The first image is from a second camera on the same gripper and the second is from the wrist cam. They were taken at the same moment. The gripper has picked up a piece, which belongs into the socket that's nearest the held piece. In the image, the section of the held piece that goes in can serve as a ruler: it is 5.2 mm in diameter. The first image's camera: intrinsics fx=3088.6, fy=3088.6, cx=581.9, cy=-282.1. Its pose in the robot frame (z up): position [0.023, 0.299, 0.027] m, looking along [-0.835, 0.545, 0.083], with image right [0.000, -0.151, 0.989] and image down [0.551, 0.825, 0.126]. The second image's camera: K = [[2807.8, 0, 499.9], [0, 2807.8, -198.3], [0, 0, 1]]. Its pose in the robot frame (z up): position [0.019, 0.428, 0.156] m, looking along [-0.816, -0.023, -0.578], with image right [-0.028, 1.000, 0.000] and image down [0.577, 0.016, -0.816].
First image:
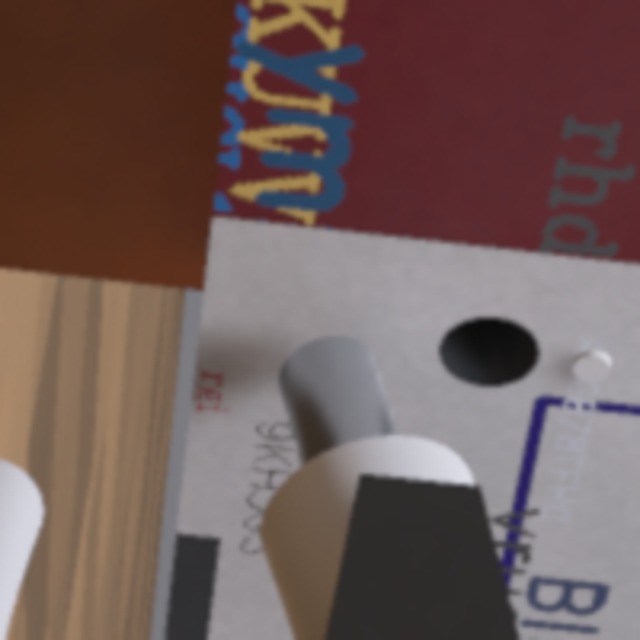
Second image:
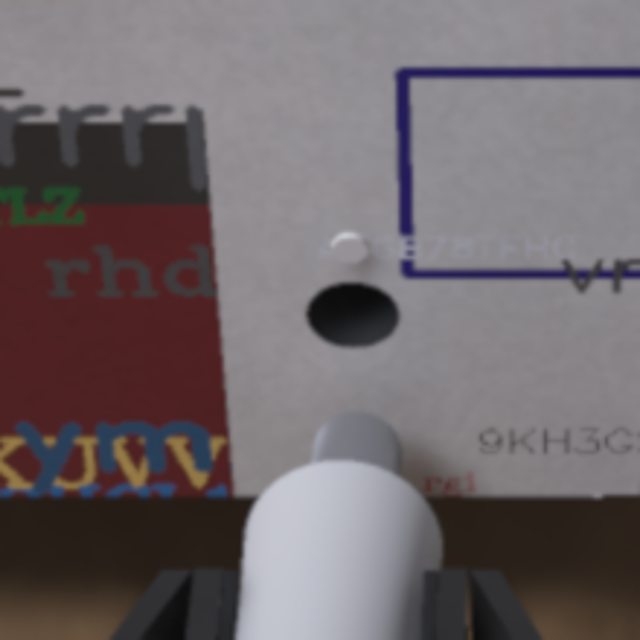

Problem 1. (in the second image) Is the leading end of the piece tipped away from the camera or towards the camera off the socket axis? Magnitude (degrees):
away, 16°

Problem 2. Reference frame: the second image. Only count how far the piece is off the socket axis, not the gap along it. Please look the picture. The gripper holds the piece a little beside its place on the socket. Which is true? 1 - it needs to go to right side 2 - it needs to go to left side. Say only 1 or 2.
2

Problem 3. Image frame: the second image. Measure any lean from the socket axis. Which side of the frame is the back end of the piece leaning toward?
Left

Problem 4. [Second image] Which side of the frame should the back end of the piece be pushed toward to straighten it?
Right

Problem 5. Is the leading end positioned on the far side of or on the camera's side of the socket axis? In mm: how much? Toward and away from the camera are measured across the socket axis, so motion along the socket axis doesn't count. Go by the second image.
far side, 8.5 mm

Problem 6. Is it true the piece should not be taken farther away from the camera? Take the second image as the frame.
Yes

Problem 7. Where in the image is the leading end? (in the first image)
(326, 369)

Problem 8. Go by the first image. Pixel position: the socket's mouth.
(489, 352)

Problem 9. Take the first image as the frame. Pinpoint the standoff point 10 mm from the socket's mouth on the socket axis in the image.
(483, 500)

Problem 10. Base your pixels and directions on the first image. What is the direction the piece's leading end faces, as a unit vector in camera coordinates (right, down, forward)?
[-0.27, -0.56, 0.78]

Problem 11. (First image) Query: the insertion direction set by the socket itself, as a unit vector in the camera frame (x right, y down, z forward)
[0.00, -0.57, 0.82]

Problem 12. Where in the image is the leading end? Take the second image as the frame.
(358, 448)

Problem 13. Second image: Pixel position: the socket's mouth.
(352, 315)

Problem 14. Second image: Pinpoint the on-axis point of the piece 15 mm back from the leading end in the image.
(335, 602)

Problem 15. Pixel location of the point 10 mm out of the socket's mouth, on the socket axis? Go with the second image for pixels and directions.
(345, 449)

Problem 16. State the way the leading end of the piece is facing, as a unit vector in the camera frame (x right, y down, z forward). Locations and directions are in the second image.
[0.03, -0.33, 0.94]

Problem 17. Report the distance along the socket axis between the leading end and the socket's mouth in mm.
2.3 mm

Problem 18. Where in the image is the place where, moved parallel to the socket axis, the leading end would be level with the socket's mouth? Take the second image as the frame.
(359, 417)

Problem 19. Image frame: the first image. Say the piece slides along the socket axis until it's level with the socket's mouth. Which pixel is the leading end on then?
(329, 336)
